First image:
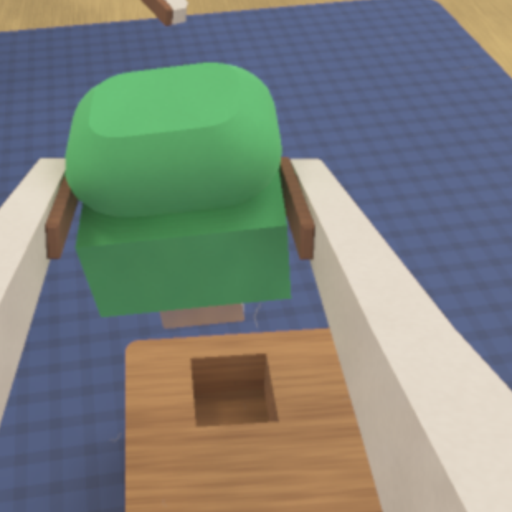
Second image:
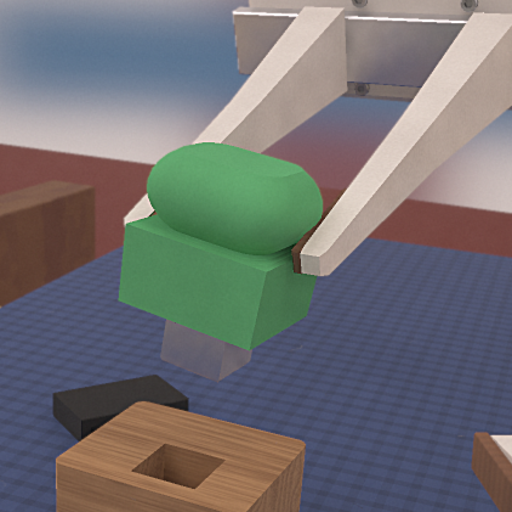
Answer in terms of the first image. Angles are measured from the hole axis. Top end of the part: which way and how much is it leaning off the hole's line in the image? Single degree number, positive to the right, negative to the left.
-7°
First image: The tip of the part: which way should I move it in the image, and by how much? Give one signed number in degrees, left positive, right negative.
7°
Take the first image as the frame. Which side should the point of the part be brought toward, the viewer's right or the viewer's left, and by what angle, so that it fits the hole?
The viewer's left, 7°
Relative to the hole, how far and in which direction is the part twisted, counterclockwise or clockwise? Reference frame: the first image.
It's twisted 4° clockwise.
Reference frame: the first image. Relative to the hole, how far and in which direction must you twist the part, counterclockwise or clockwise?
Twist it 4° counterclockwise.
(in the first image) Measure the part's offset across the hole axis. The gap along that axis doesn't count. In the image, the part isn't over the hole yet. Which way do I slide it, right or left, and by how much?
Right, 6.4 mm
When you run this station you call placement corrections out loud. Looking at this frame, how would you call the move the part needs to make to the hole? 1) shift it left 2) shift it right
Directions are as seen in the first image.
2
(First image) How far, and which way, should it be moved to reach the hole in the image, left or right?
6.4 mm right
